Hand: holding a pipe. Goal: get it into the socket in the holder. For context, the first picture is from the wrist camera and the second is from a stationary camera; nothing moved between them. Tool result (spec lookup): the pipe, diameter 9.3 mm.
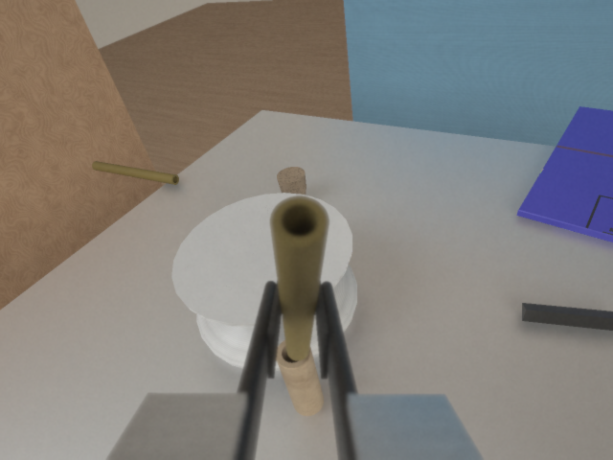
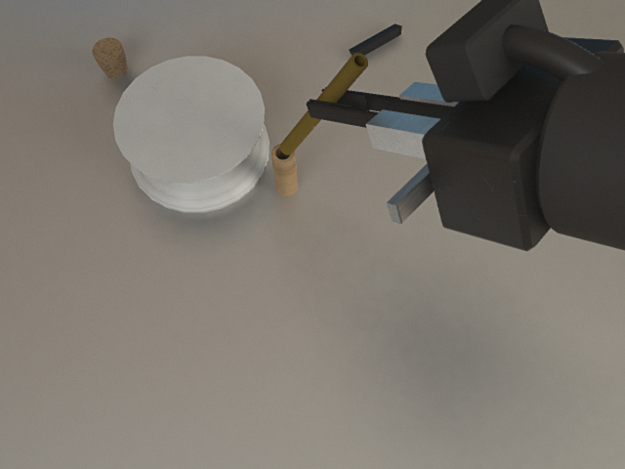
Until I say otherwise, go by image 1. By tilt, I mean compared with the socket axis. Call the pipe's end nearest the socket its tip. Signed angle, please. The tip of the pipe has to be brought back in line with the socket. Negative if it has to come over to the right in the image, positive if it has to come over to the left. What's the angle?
-3°
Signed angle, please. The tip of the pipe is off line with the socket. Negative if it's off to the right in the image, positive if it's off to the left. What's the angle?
3°
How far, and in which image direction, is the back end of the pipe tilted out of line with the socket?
3° to the right
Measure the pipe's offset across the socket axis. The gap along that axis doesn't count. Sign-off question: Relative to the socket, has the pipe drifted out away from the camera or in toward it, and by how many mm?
In toward the camera, 2 mm
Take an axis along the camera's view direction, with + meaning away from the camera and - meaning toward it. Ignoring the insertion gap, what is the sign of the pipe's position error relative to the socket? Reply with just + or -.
-
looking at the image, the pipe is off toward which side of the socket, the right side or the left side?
the right side
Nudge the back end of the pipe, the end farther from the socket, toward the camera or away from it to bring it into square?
Away from it
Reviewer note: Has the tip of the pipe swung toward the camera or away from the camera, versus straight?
The tip has swung 24° away from the camera.
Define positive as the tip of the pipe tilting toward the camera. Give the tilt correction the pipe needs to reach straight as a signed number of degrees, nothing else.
24
